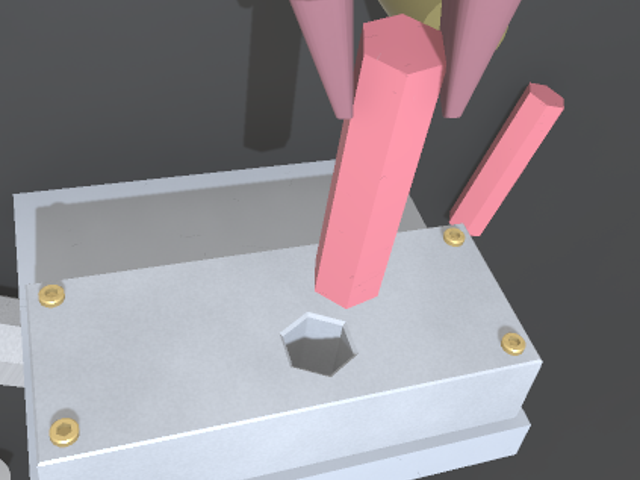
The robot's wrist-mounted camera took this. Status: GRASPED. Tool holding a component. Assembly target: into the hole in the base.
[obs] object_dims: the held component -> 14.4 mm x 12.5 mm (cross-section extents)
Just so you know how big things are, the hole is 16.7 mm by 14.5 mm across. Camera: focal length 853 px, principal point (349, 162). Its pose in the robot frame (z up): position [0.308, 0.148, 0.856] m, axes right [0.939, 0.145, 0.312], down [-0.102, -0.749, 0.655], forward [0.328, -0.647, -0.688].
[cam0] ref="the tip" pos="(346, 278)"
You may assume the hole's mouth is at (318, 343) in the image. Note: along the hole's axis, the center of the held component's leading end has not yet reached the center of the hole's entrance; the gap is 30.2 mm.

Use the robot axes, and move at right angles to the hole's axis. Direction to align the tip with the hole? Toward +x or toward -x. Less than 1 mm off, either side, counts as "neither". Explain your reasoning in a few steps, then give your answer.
Move to the right ≈ -2.9 mm, along [0.89, 0.00, 0.45]
Move further from the camera ≈ 6.4 mm, along [0.45, 0.00, -0.89]
x: -2.9 × 0.89 + 6.4 × 0.45 = 0.3 mm
Answer: neither
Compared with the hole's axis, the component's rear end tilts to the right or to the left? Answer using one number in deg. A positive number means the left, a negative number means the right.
-1
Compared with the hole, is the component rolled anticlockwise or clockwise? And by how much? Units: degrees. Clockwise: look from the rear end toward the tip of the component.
Clockwise, 17°
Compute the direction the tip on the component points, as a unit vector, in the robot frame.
[0.02, -1.00, -0.09]
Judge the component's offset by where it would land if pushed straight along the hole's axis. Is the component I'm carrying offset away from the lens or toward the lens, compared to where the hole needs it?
It's offset toward the lens.
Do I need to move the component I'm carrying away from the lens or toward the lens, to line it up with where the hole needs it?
I need to move it away from the lens.
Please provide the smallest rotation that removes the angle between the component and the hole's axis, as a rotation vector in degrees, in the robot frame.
[-5, 0, -1]
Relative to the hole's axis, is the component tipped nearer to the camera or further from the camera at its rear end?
Nearer
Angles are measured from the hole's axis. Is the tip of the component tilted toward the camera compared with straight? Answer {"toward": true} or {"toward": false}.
{"toward": false}
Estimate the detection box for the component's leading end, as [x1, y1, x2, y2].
[314, 251, 377, 307]
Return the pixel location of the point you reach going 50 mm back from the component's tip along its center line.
(393, 91)
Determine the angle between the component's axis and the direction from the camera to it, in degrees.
37°
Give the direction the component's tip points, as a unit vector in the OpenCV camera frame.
[-0.15, 0.68, 0.71]
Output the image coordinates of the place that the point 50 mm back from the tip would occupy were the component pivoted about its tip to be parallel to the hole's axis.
(390, 72)
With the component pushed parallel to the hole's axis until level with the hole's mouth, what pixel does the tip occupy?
(326, 368)
